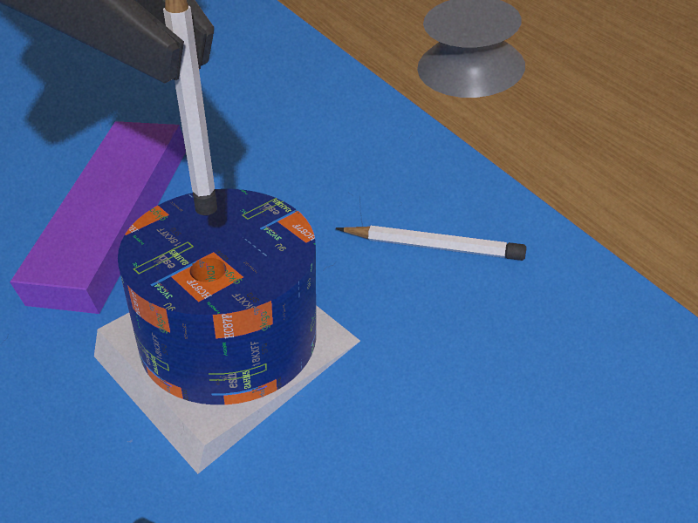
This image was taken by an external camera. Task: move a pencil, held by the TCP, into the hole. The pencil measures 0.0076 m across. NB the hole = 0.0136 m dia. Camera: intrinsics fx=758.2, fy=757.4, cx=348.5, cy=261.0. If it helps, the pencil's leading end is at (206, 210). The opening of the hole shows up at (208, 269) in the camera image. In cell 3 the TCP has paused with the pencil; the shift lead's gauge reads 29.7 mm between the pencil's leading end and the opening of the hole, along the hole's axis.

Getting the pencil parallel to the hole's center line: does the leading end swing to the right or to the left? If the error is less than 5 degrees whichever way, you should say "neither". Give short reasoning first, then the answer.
Leading end at (206, 210)
50 mm back along its center line: (187, 83)
If it were straight, that would be at (190, 79)
The difference has a component of 2.6 px to the left
At about 3.35 px/mm, that's 2.6 / 3.35 = 0.8 mm
Its back end leans asin(0.8 / 50) = 1° that way, so its leading end points to the right
Answer: neither

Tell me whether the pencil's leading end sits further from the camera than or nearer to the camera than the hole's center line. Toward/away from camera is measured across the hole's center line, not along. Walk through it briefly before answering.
Leading end at (206, 210), hole at (208, 269)
Gap along the axis ≈ 29.7 mm
Pushed straight in, it lands at (214, 273)
Its miss has a component of 4.9 px nearer to the camera
Scale that way ≈ 1.76 px/mm
Offset = 4.9 / 1.76 = 2.8 mm
Answer: nearer

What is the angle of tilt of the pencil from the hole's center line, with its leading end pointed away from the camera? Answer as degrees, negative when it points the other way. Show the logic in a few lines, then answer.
If it were straight, the pencil would be seen about 53° from end-on
It's seen about 51° from end-on
Its back end leans 53 - 51 = 2° nearer to the camera, so its leading end points further from the camera
Answer: +2
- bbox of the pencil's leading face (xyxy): [198, 205, 214, 215]
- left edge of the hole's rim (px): (189, 272)
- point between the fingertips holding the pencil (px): (191, 56)
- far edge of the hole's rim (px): (206, 258)
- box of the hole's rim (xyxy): [189, 257, 226, 281]
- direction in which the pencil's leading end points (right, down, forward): [-0.02, 0.72, 0.69]
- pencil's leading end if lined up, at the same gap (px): (199, 206)
